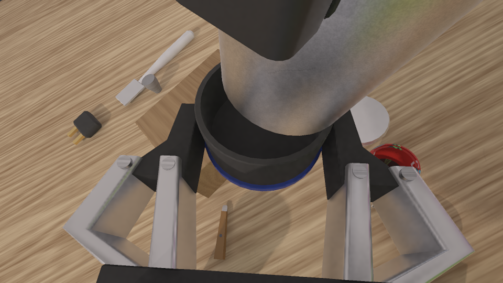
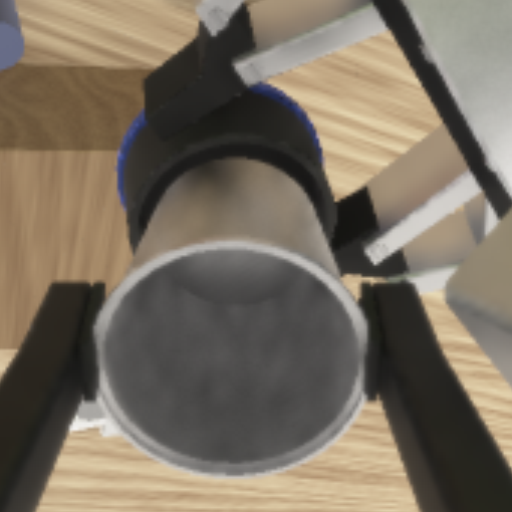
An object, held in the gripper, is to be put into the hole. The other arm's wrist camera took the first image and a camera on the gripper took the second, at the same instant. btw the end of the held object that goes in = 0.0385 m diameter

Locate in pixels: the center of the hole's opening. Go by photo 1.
(264, 99)
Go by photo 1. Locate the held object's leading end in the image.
(285, 80)
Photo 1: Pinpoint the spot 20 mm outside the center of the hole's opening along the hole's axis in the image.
(266, 56)
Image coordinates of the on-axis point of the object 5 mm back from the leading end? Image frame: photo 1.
(290, 68)
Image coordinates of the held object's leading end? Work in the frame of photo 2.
(235, 235)
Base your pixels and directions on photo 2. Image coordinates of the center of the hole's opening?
(233, 227)
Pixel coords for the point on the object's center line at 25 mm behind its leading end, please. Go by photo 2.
(233, 288)
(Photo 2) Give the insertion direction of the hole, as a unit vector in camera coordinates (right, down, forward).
[-0.14, -0.63, 0.76]
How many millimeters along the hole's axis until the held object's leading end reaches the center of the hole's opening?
12.9 mm
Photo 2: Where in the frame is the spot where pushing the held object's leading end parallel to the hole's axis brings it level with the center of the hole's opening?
(228, 205)
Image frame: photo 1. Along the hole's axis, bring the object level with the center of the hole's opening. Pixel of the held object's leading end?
(281, 105)
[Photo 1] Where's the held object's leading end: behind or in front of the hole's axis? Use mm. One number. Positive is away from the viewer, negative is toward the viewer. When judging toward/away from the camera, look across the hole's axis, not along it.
-2.1
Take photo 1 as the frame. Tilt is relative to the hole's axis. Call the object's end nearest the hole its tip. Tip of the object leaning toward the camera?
Yes
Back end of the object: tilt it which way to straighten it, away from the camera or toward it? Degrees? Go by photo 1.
Toward the camera, 4°
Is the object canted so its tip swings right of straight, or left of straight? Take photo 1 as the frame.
Left
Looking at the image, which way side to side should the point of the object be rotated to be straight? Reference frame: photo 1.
Right
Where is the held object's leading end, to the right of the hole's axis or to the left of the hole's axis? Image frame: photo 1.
Right
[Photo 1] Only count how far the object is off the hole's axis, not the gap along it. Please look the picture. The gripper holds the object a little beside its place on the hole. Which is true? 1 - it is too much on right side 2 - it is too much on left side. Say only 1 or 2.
1
